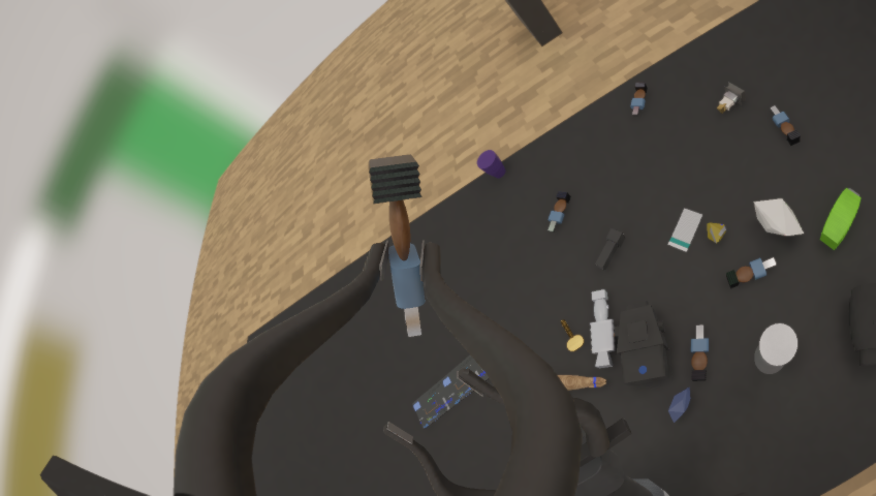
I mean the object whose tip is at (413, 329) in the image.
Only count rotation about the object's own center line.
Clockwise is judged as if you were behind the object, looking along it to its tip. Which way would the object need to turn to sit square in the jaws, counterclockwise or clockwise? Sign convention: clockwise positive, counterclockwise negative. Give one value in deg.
11
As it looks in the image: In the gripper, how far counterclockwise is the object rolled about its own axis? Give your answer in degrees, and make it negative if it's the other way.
11
